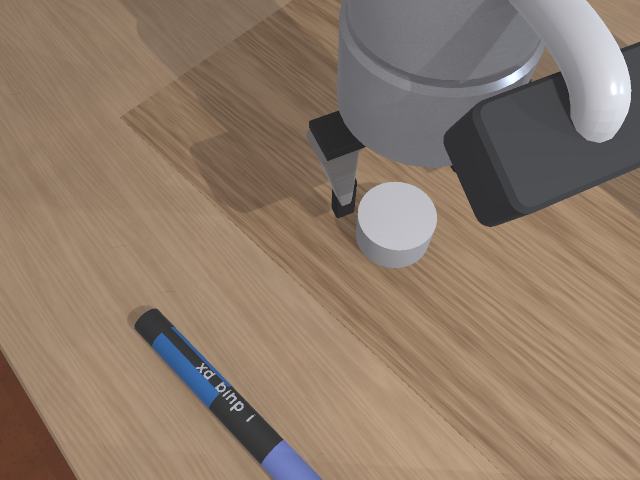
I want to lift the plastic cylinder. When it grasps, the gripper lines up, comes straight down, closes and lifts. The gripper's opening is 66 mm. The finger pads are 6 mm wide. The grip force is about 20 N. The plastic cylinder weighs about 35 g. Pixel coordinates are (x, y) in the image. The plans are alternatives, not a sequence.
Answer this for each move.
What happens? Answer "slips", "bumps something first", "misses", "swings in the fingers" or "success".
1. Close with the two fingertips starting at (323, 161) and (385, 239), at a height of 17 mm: bumps something first
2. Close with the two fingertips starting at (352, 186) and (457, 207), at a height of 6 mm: slips
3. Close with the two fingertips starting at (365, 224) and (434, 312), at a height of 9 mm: bumps something first
